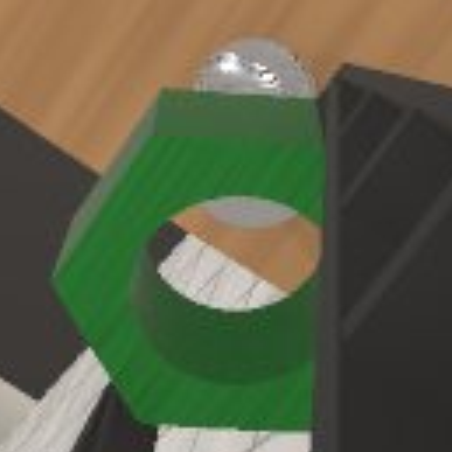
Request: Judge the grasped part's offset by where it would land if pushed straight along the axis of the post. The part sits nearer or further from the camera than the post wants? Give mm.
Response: Further, 3.0 mm.
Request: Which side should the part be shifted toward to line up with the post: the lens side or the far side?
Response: the lens side
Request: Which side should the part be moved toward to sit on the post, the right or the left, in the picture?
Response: right
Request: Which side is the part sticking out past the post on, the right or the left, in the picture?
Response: left
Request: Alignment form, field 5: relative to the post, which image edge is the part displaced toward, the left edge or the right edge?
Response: Left edge
